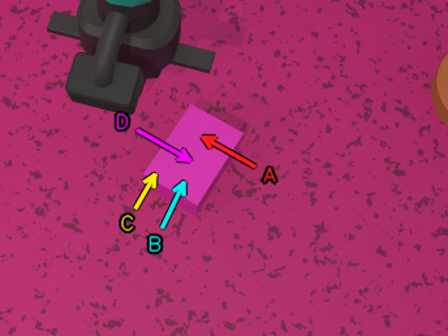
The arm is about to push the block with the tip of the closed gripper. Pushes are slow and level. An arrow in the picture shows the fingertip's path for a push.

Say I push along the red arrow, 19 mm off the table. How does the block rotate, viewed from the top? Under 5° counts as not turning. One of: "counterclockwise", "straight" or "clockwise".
counterclockwise
